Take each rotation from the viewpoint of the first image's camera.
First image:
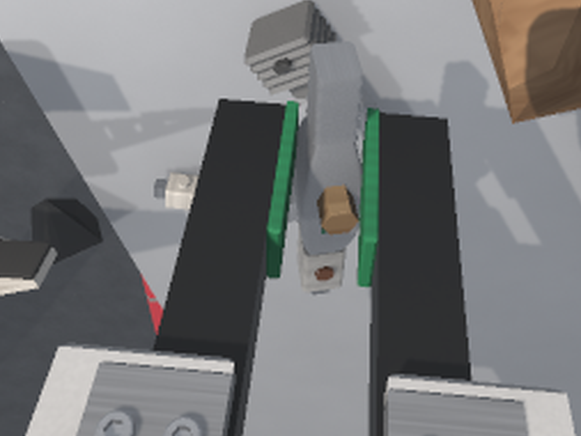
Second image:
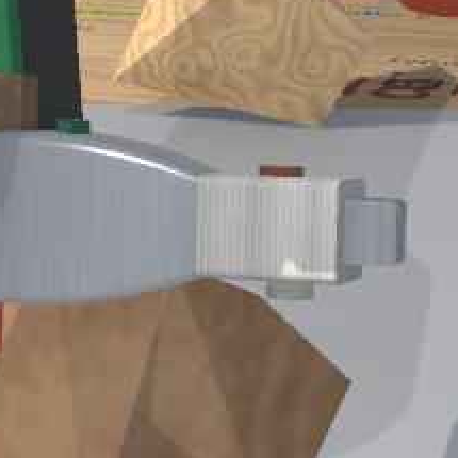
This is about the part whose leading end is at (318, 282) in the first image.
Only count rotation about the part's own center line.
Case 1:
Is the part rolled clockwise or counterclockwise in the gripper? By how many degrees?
counterclockwise, 13.9 deg
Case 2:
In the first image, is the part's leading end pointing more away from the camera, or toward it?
away
